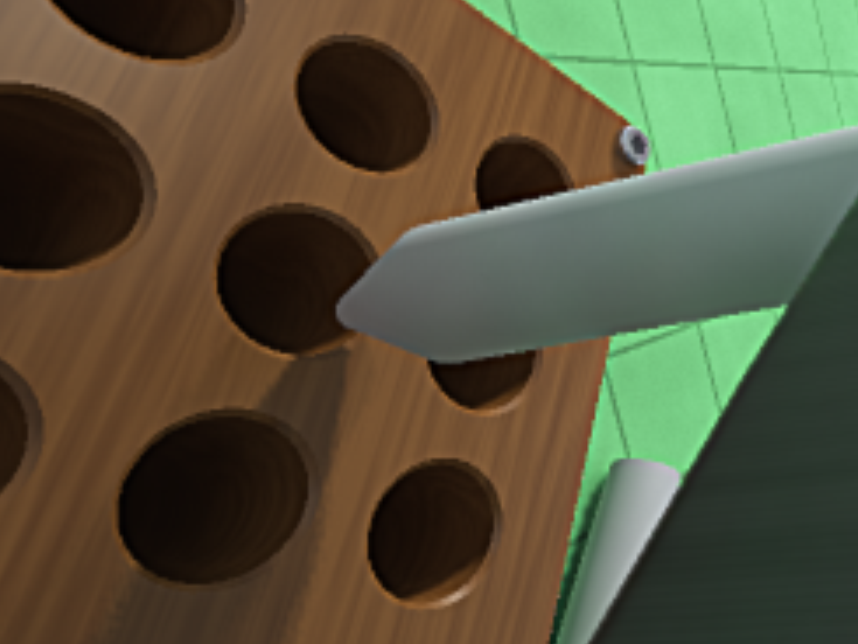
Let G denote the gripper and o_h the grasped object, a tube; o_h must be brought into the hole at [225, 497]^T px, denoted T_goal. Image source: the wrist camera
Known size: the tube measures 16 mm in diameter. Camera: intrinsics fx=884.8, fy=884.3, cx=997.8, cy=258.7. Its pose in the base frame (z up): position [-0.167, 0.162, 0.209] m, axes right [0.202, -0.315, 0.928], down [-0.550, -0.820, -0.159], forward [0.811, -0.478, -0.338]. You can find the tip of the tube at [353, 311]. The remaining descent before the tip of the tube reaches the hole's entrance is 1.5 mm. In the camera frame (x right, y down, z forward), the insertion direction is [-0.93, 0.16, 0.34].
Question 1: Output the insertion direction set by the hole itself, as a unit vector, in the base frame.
[0.00, 0.00, -1.00]

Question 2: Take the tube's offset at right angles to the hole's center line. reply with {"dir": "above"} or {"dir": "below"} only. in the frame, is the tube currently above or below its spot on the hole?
{"dir": "above"}

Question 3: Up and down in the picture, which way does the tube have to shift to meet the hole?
Down

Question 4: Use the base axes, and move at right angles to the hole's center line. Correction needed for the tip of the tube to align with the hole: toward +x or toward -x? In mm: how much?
-x, 21.6 mm
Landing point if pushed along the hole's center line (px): [344, 313]

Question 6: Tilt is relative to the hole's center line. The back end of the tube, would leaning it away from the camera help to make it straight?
No

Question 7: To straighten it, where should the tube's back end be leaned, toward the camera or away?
It should be leaned toward the camera.
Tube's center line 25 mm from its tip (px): [521, 278]
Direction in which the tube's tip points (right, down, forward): [-0.95, 0.17, 0.28]

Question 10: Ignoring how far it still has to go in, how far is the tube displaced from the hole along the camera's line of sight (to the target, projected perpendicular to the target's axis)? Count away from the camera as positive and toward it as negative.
+14.2 mm

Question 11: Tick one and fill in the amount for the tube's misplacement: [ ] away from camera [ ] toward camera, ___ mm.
Away from camera, 14.2 mm
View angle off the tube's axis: 38°

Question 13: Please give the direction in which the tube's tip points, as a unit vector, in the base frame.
[-0.06, 0.03, -1.00]
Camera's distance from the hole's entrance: 12.4 cm
